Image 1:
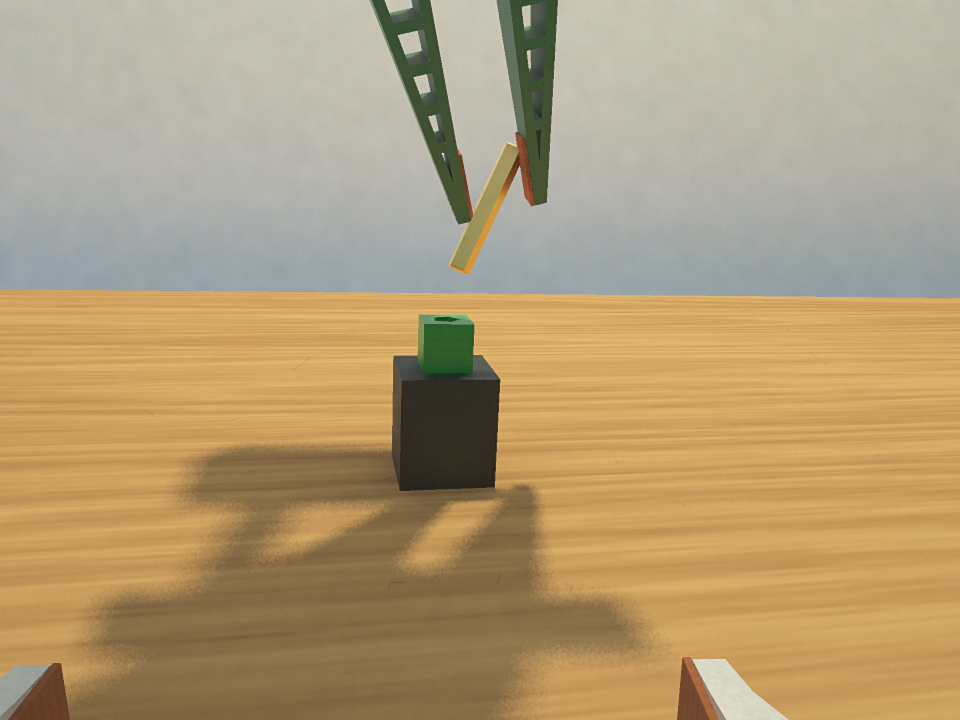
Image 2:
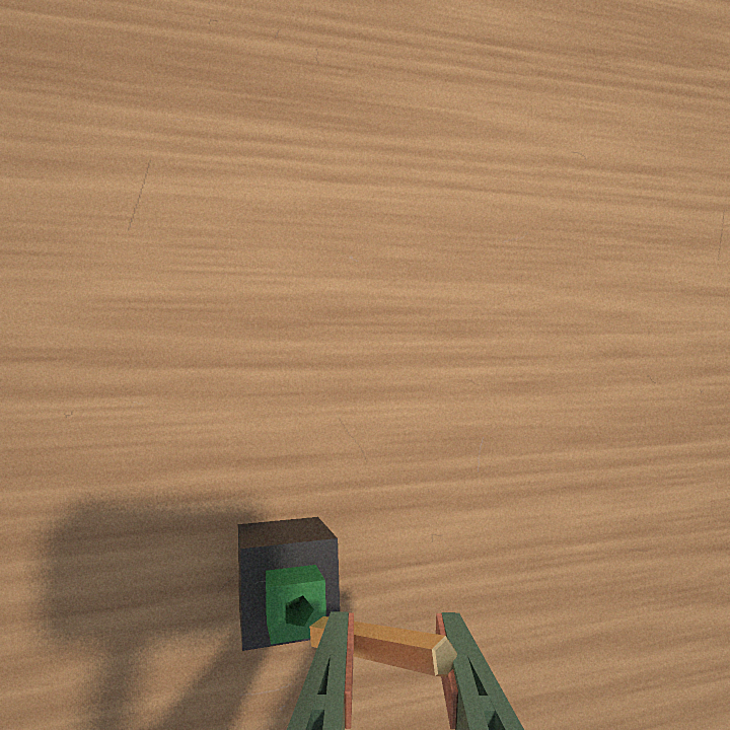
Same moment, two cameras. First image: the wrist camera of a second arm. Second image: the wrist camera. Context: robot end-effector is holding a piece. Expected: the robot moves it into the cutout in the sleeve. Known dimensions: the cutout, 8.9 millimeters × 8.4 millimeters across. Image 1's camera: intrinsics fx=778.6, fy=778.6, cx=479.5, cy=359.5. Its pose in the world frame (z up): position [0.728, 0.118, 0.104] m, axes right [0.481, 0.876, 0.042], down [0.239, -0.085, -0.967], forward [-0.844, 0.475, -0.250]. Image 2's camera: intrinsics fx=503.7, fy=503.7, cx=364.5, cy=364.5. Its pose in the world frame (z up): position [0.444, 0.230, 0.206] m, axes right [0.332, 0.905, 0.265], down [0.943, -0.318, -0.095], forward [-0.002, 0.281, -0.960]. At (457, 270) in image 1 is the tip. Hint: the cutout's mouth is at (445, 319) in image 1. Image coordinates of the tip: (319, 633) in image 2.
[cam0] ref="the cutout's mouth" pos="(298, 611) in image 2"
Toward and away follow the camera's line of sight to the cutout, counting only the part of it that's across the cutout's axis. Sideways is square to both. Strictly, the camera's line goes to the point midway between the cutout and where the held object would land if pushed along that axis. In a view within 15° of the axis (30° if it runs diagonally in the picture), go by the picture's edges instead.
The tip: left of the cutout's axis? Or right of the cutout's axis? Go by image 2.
Right

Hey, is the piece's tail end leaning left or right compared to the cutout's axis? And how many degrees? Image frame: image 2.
27° right

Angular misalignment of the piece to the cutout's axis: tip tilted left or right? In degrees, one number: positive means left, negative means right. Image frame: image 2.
27

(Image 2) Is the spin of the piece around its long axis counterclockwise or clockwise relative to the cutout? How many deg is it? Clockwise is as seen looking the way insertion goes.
2° clockwise

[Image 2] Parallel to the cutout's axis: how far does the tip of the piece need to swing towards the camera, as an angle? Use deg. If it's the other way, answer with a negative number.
1

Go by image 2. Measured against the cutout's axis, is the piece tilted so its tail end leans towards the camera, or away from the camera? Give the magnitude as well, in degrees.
1° towards
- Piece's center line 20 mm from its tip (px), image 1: (483, 214)
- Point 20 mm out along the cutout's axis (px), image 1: (447, 258)
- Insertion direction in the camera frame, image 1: [-0.04, 0.97, 0.25]
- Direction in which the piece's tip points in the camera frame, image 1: [-0.42, 0.91, -0.03]
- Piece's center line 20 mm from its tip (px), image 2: (369, 642)
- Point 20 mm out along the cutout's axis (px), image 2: (309, 641)
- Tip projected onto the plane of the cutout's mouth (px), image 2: (310, 610)
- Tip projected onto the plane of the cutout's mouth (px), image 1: (456, 319)

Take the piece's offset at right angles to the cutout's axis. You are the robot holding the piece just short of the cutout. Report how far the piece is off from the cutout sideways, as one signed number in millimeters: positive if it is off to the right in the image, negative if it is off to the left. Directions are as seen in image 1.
+3.3 mm
